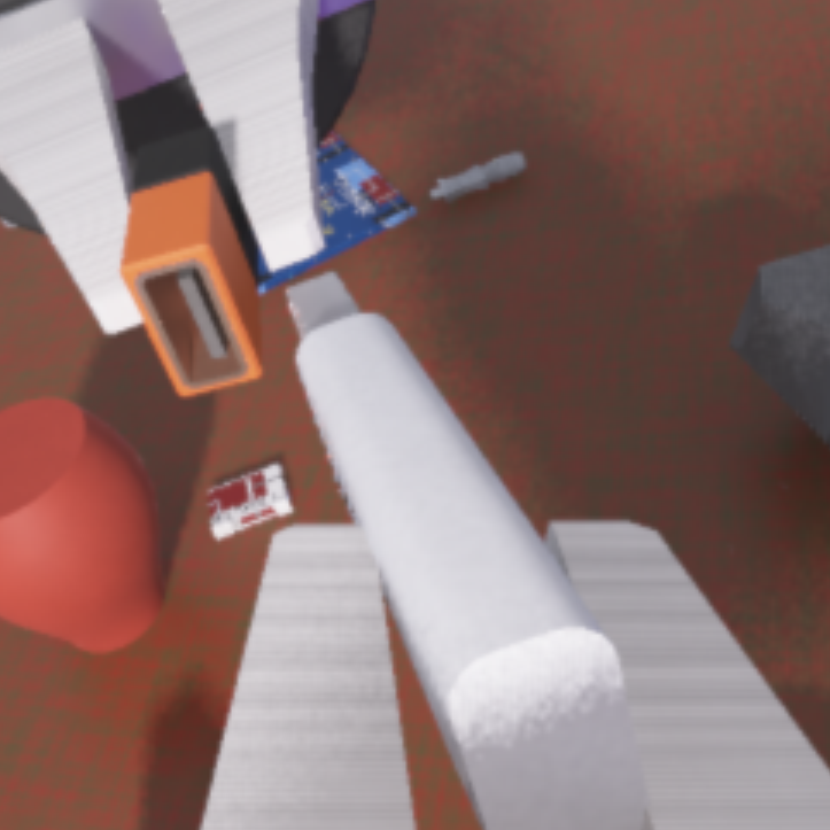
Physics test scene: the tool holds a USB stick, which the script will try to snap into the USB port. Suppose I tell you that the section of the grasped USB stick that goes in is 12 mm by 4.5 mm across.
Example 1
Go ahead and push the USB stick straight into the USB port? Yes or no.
No. Tilt the USB stick's tail end 8° left and 15° farther from the camera, pivoting on its tip. Shift the USB stick 11.9 mm left and 2.9 mm farther from the camera. Then guide it straight in.

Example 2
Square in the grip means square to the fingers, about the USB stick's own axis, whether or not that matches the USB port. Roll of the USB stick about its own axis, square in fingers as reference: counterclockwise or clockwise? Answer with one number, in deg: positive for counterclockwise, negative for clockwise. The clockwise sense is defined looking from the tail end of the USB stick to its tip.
18

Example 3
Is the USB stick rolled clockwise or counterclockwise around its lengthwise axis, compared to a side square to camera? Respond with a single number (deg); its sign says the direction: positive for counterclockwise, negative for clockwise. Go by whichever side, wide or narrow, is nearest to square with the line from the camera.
-9

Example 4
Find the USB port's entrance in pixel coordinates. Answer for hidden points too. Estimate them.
(193, 326)

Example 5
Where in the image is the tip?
(329, 341)

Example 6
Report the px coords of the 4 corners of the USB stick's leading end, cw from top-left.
(283, 288), (335, 269), (372, 391), (324, 408)

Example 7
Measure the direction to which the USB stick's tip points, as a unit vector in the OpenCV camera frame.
[-0.12, -0.39, 0.91]

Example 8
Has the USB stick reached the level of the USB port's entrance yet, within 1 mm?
No

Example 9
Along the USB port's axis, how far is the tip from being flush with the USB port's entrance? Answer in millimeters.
6.3 mm

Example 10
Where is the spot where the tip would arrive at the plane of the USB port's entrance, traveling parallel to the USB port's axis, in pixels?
(324, 297)
